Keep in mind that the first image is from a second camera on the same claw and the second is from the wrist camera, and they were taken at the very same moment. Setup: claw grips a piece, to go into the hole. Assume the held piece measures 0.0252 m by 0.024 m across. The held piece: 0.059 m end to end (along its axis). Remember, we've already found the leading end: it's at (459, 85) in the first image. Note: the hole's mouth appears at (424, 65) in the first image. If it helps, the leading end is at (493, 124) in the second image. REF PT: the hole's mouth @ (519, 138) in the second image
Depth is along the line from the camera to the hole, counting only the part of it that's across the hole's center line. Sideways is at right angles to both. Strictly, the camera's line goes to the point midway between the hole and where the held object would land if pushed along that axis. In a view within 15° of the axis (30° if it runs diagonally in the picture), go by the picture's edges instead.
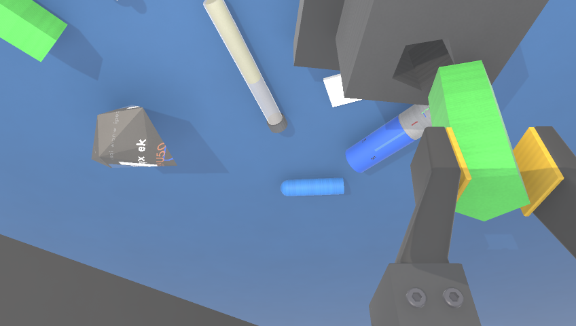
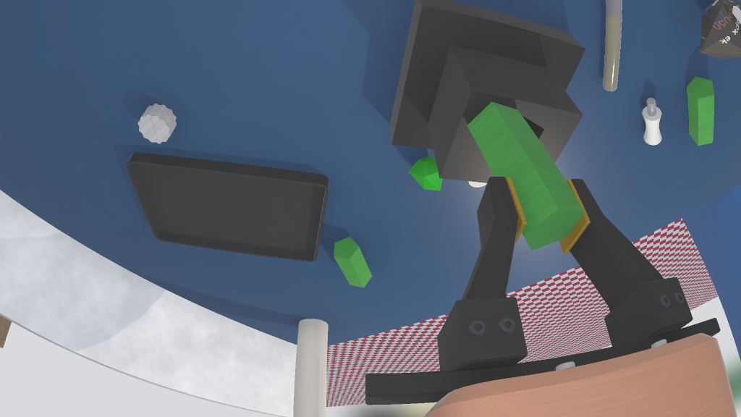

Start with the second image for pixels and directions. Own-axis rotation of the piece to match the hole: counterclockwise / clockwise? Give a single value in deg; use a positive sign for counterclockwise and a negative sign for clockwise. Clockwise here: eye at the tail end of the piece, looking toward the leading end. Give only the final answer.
-6.9
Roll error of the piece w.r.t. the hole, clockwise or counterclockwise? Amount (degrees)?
Counterclockwise, 6.9°
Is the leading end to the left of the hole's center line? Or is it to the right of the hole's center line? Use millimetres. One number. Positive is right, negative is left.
-8.7
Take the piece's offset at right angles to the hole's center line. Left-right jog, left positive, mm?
-8.7 mm
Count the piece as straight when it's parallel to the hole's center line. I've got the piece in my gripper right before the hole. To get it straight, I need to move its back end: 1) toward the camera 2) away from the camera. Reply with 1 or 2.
1
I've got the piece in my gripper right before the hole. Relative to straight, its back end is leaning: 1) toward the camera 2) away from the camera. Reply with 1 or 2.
2
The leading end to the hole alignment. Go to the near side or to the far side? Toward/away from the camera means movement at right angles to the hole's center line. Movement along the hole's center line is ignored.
Far side
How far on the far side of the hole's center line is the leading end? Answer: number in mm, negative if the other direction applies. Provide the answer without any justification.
-16.6
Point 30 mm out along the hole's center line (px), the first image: (444, 116)
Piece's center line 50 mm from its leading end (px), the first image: (481, 177)
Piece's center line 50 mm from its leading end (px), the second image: (543, 210)
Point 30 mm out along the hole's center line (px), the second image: (539, 183)
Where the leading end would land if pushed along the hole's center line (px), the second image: (492, 121)
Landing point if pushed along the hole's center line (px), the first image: (458, 82)
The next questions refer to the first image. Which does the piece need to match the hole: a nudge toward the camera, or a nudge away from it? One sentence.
It needs a nudge toward the camera.
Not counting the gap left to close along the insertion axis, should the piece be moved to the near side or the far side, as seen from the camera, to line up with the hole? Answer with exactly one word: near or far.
near
